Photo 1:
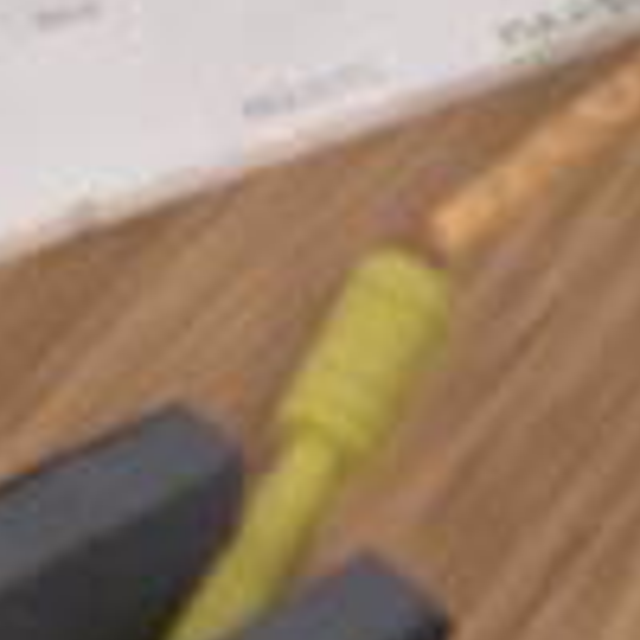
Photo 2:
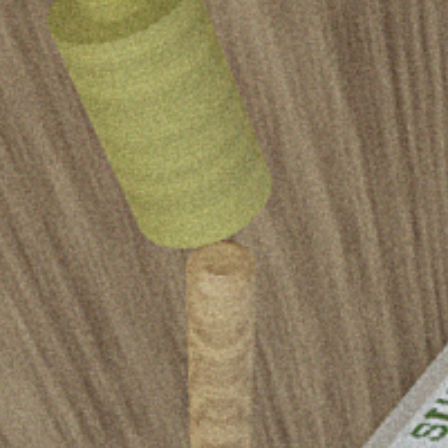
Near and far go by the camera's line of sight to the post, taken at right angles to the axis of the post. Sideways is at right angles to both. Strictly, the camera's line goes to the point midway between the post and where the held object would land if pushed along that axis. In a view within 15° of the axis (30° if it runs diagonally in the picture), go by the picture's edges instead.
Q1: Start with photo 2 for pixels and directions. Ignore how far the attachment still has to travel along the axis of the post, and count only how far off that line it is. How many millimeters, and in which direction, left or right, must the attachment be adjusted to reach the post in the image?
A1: 1.2 mm, right
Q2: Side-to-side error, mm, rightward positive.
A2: -1.2 mm
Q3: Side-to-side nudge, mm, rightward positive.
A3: 1.2 mm
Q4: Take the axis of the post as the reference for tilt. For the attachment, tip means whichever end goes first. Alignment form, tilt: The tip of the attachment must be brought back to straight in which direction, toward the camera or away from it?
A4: The tip must be brought back 11° away from the camera.
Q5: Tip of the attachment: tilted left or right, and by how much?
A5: Right by 18°
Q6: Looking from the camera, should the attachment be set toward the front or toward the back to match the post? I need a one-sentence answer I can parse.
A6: It should be set toward the front.
